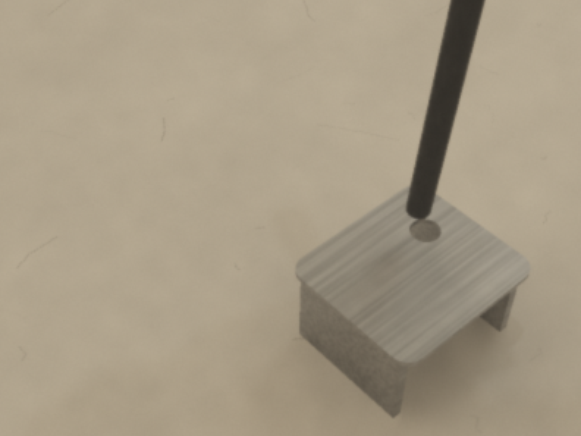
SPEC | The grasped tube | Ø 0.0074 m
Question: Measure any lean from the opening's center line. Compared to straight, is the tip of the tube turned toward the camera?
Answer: No
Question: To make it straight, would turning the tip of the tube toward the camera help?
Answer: Yes
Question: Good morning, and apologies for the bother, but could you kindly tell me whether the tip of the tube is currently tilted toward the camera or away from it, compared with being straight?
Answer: Away
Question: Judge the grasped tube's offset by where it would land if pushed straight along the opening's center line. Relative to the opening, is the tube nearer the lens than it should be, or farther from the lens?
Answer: Nearer
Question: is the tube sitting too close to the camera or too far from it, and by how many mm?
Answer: too close to the camera, 2 mm
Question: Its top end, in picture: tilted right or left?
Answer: right
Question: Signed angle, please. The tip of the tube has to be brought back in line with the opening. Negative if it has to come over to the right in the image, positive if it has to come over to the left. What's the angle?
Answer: -3°
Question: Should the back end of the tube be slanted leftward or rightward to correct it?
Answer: It should be slanted leftward.
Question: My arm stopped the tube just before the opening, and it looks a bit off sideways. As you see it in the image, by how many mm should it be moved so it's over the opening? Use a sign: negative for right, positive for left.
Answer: -3 mm
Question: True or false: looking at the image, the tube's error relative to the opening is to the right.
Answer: False
